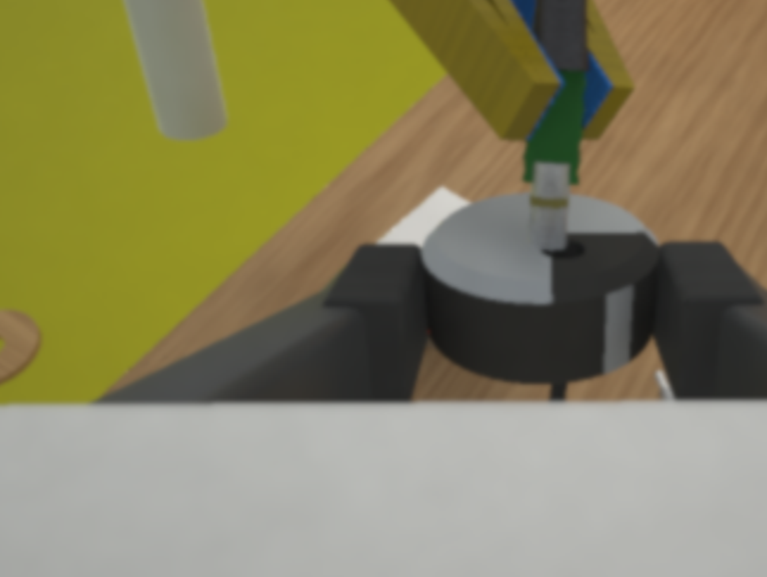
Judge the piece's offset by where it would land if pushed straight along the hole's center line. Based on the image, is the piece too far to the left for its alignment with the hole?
Yes

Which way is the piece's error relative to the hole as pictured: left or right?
Left

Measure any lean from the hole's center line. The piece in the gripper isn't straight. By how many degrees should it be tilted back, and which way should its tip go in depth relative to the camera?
14°, tip away from the camera

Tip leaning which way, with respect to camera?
Toward the camera.

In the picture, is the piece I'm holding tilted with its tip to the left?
Yes
